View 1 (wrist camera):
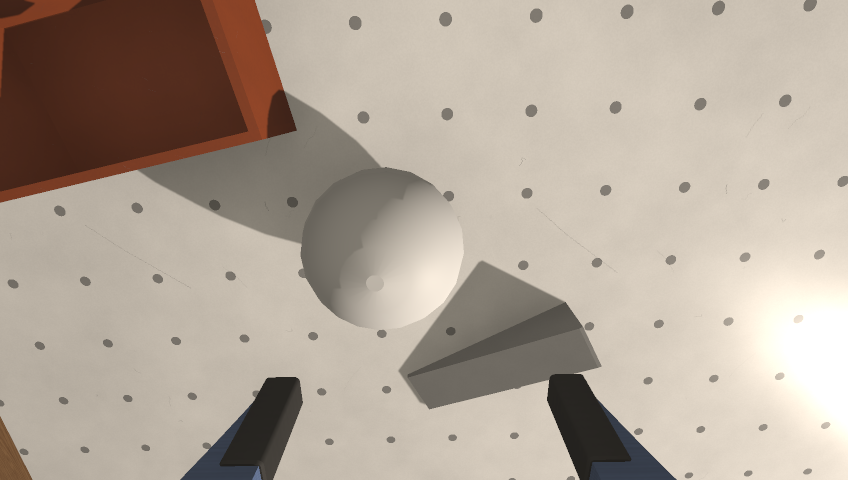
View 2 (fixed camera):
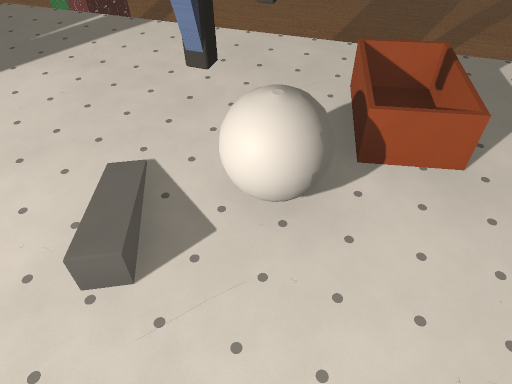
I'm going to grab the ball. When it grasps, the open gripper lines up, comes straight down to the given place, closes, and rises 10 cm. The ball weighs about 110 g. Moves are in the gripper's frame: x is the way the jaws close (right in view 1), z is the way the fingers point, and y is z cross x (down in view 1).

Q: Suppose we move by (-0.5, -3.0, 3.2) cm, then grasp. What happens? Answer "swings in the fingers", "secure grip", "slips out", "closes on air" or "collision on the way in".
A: closes on air

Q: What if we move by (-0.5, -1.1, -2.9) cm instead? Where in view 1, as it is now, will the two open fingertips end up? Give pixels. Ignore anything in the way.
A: (227, 447) and (571, 443)

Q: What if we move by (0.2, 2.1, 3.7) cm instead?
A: (339, 368) and (518, 366)
